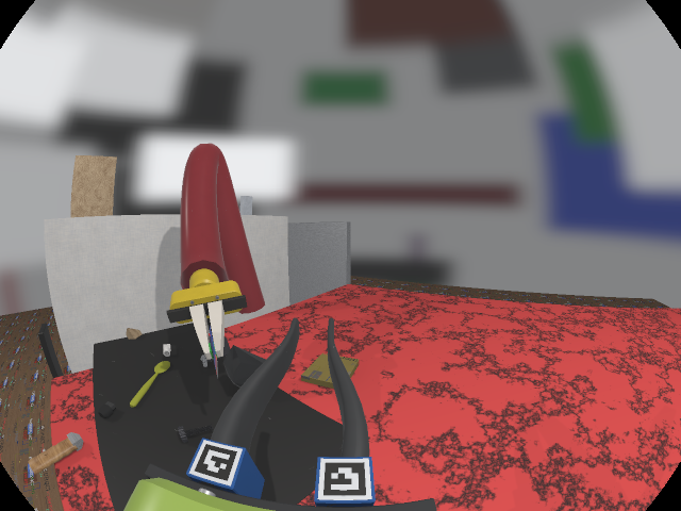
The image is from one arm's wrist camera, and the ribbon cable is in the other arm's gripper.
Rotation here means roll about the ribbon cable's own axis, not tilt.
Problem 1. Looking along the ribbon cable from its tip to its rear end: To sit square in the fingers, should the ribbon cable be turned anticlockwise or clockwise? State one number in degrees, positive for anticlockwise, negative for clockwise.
13
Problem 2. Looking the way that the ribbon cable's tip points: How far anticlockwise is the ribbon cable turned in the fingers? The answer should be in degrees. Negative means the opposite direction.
13
